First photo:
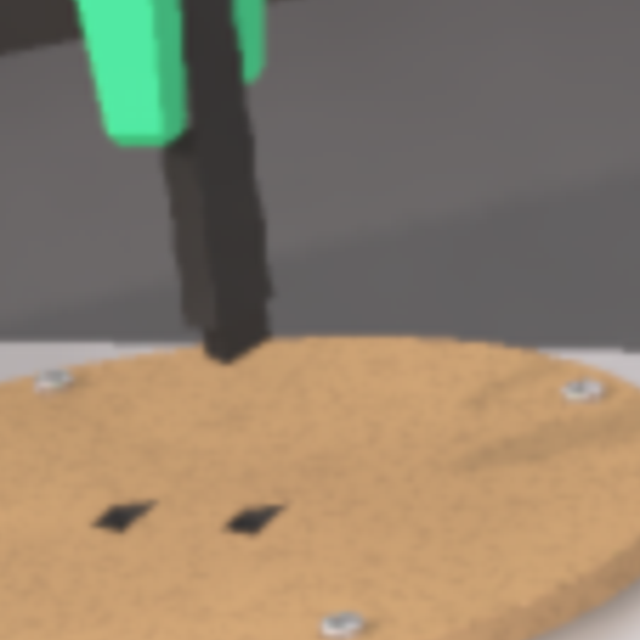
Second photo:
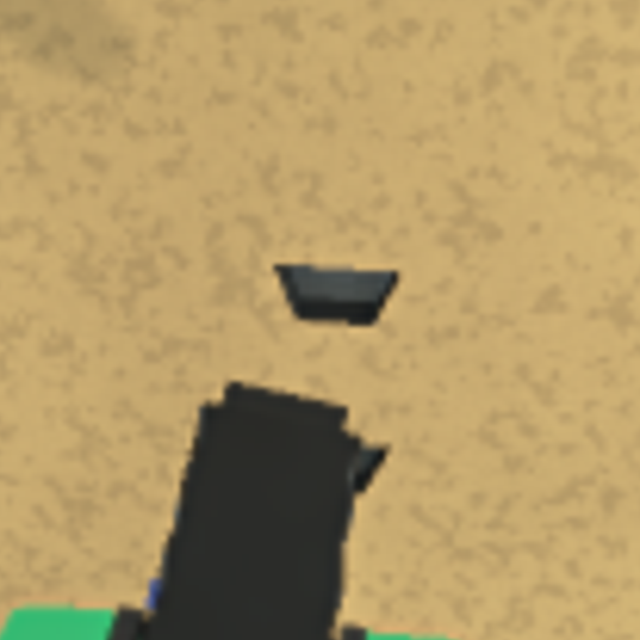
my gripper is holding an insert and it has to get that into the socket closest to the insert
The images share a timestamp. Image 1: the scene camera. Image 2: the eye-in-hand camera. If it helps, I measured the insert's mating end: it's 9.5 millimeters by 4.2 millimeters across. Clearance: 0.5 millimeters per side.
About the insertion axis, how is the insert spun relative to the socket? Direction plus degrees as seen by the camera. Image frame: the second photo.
CW 10°
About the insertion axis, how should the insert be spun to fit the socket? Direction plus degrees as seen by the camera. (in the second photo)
CCW 10°
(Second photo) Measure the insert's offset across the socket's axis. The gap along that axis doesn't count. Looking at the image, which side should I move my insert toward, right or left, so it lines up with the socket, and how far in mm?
Right, 2.3 mm
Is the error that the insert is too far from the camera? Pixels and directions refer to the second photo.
Yes
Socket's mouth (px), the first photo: [252, 519]
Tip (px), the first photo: [234, 352]
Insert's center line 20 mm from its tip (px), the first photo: [213, 194]
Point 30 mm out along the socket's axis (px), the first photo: [223, 282]
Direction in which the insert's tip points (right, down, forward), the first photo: [0.09, 0.96, 0.25]
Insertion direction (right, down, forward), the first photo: [0.08, 0.97, 0.24]
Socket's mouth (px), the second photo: [336, 295]
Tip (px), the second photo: [282, 414]
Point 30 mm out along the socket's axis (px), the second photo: [302, 468]
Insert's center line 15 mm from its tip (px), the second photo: [263, 514]
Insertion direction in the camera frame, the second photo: [0.08, -0.51, 0.85]
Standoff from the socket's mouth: 20.4 mm
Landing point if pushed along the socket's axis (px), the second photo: [306, 302]
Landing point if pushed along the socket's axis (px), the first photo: [254, 511]
